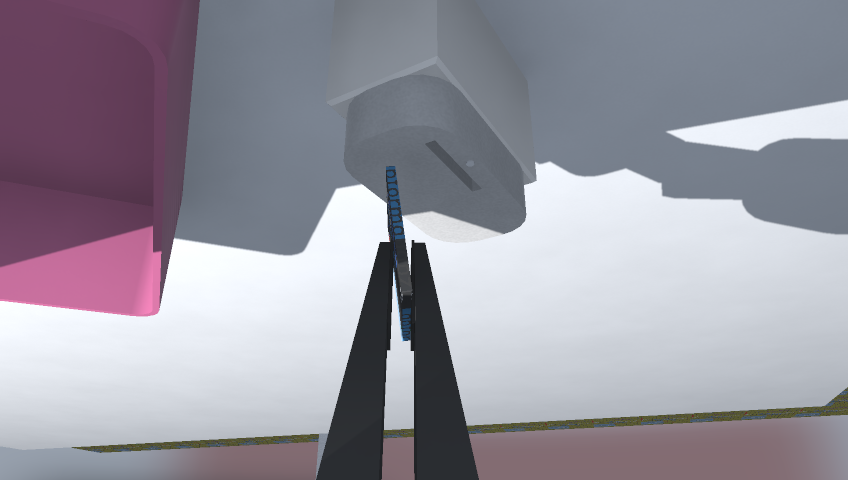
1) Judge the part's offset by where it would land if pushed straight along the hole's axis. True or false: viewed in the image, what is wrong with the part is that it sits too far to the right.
False

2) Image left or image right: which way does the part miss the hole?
Image left

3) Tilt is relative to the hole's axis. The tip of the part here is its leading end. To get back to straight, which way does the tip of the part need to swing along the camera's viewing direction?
Toward the camera

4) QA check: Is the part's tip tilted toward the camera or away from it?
The tip is tilted 6° away from the camera.

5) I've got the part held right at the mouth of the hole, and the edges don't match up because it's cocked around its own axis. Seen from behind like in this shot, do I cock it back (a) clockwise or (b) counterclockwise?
b

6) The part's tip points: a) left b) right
a

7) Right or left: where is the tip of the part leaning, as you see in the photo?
left

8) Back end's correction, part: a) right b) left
b

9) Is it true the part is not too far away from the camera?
No
